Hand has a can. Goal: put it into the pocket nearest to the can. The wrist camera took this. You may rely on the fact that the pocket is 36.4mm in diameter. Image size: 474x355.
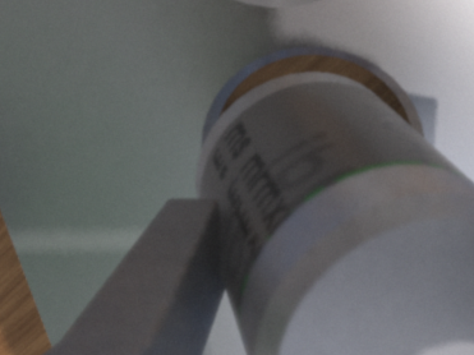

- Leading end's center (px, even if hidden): (300, 168)
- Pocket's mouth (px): (314, 154)
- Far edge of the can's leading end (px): (291, 247)
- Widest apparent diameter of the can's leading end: 186 px
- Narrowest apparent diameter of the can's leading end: 159 px
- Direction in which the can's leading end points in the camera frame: [-0.37, -0.39, 0.84]
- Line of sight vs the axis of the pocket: 25.8 degrees
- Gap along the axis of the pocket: 0.0090 m
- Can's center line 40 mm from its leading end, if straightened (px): (276, 327)
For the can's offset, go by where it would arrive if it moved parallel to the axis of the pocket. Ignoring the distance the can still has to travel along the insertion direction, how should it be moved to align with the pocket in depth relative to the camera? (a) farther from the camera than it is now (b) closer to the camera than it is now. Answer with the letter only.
a
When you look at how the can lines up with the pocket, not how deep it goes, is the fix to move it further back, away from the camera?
Yes
